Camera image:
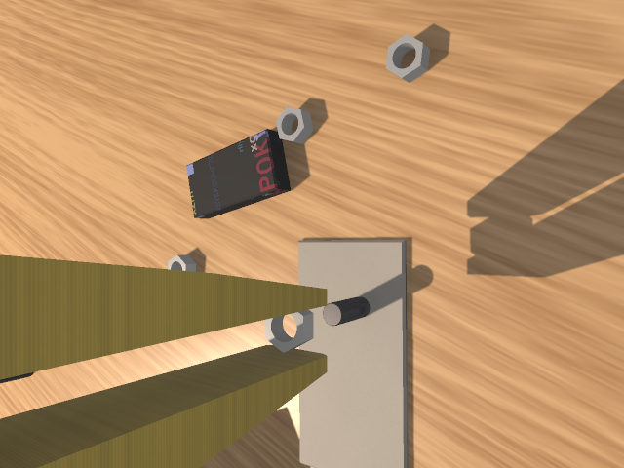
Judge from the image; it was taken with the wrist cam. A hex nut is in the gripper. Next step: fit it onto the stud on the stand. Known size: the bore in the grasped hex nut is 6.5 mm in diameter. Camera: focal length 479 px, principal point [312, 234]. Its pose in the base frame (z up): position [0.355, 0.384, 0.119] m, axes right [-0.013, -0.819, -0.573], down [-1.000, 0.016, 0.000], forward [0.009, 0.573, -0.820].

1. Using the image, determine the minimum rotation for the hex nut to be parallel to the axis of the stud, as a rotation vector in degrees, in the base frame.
[-8, -1, 0]
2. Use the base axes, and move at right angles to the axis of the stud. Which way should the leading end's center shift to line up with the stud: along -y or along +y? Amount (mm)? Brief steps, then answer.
Move toward the bottom of the picture ≈ 0.0 mm, along [-0.96, -0.28, 0.00]
Move to the far side ≈ 0.0 mm, along [-0.28, 0.96, 0.00]
y: 0.0 × -0.28 + 0.0 × 0.96 = 0.0 mm
=> 0.0 mm
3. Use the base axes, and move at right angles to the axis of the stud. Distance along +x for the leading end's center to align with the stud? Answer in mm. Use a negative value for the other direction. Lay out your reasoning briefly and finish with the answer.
Move toward the bottom of the picture ≈ 0.0 mm, along [-0.96, -0.28, 0.00]
Move to the far side ≈ 0.0 mm, along [-0.28, 0.96, 0.00]
x: 0.0 × -0.96 + 0.0 × -0.28 = 0.0 mm
=> 0.0
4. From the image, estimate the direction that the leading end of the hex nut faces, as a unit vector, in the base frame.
[-0.02, 0.14, -0.99]
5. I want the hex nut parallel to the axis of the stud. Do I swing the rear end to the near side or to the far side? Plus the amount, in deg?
Far side, 8°
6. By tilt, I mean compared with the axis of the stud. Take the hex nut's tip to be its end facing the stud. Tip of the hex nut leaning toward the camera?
No
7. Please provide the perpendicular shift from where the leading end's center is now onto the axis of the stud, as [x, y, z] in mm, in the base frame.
[0.0, 0.0, 0.0]
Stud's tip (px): [331, 314]
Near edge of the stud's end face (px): [341, 312]
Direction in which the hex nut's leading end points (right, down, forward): [0.46, 0.03, 0.89]
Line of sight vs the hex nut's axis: 30°
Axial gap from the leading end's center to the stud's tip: 15.4 mm
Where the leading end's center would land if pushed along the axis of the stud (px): [331, 314]
